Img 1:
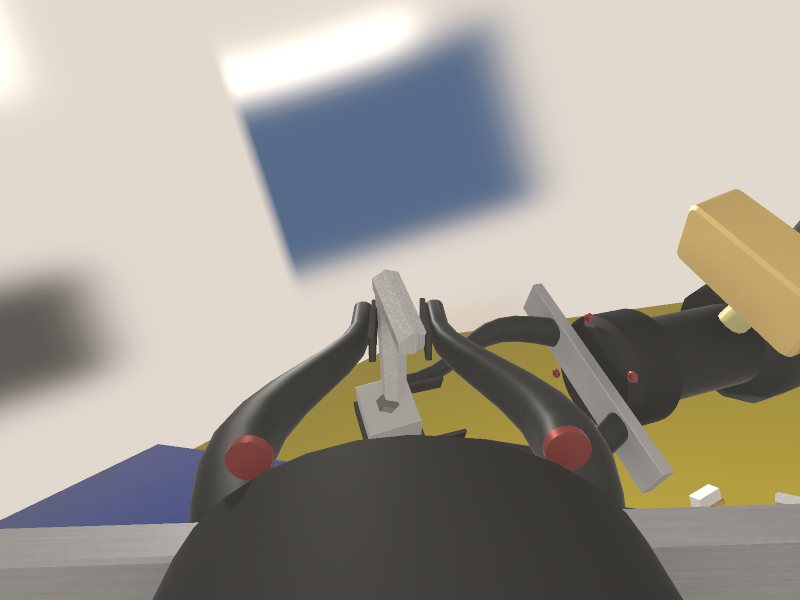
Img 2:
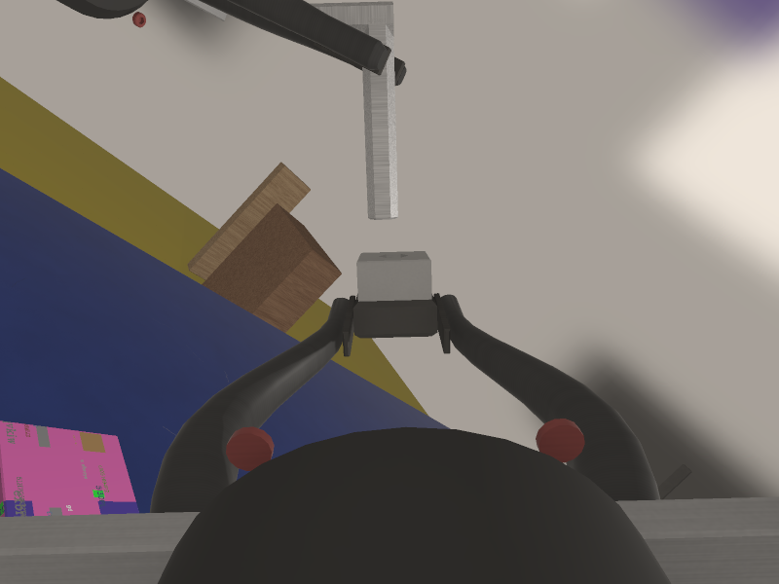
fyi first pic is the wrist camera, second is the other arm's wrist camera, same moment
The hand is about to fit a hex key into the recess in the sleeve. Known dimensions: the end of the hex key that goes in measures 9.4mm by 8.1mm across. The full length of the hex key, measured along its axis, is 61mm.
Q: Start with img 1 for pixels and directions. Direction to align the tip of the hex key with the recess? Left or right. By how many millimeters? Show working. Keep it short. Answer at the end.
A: Leading end at (394, 392), recess at (387, 402)
Gap along the axis ≈ 11.9 mm
Pushed straight in, it lands at (394, 407)
Its miss has a component of 6.7 px right
Scale that way ≈ 2.53 px/mm
Offset = 6.7 / 2.53 = 2.6 mm
Final answer: left, 2.6 mm

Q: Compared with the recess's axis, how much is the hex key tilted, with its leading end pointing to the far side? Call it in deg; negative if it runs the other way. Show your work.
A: Leading end at (394, 392)
50 mm back along its center line: (390, 306)
If it were straight, that would be at (390, 306)
The difference has a component of 0.0 px to the far side
At about 2.54 px/mm, that's 0.0 / 2.54 = 0.0 mm
Its tail end leans asin(0.0 / 50) = 0° that way
Final answer: 0

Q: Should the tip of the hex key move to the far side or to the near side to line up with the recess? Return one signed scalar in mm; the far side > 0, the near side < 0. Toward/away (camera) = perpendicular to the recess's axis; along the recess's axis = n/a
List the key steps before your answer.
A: Img 1: leading end at (394, 392), recess at (387, 402)
Img 2: leading end at (383, 219), recess at (393, 255)
Let g be the gap along the axis, d the offset away from img 1's camera, and s the offset to the right in img 1
s ≈ 2.7 mm
In img 1 it looks 3.7 mm out along the axis: 0.49 g + 0.87 d - 0.01 s = 3.7
In img 2 it looks 11.5 mm out along the axis: 0.99 g - 0.03 d - 0.13 s = 11.5
Solving: g = 11.9 mm, d = -2.4 mm
Final answer: 2.4
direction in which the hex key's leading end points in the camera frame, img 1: [0.01, 0.66, 0.75]
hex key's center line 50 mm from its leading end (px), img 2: (377, 44)
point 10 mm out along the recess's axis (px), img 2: (392, 224)
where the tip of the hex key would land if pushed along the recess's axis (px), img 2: (384, 256)
